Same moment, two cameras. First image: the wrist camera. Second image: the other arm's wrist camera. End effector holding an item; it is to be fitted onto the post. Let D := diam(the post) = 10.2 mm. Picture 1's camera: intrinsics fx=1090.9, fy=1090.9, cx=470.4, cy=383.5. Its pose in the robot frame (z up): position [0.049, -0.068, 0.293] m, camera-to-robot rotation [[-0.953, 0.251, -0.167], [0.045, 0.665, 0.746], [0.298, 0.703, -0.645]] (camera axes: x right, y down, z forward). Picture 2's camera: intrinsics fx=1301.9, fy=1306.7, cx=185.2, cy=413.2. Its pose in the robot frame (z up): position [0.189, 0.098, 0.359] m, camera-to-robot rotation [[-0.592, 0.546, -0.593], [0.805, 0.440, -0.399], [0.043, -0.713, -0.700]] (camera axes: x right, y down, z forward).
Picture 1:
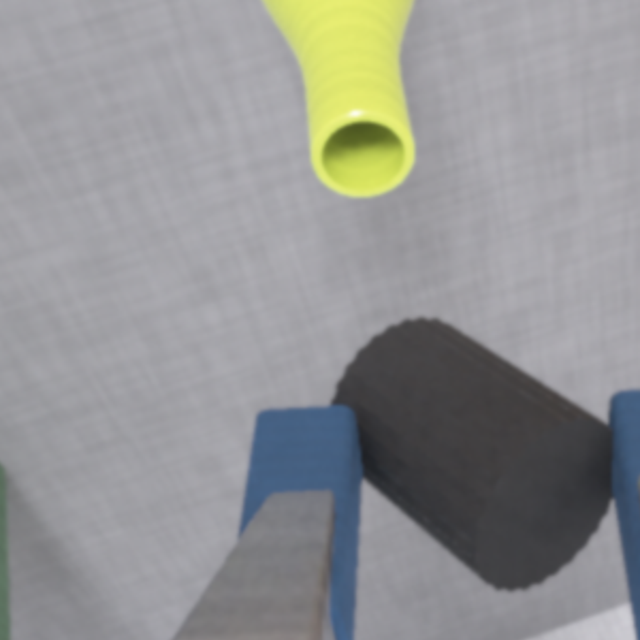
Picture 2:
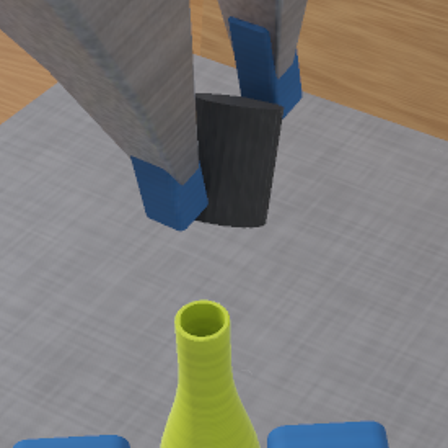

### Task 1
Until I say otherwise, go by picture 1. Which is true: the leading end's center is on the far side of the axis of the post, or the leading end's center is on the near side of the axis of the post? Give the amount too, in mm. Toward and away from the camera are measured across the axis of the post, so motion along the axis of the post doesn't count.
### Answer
Far side, 5 mm

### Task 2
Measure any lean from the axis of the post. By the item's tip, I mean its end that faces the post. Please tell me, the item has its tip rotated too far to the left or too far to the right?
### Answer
Too far to the left.

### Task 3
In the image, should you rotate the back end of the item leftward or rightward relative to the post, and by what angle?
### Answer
Leftward, 32°

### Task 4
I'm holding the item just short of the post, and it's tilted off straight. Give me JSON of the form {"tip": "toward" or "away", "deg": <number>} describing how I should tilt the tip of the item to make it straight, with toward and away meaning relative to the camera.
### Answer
{"tip": "toward", "deg": 11}

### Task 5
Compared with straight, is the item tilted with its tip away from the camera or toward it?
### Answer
It's tilted with its tip away from the camera.
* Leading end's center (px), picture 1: x=401, y=396
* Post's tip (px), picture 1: x=363, y=156
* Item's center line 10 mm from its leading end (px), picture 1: x=476, y=451
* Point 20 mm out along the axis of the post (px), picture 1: x=382, y=293
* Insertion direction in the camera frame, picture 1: [-0.15, -0.73, 0.66]
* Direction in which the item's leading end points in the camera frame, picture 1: [-0.63, -0.43, 0.65]
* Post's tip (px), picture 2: x=202, y=319
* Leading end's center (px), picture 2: x=221, y=216
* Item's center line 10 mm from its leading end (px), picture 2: x=230, y=156
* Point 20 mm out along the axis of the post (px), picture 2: x=197, y=240
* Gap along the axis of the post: 28 mm
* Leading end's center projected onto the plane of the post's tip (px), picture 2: x=225, y=329
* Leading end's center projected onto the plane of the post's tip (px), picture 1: x=372, y=196
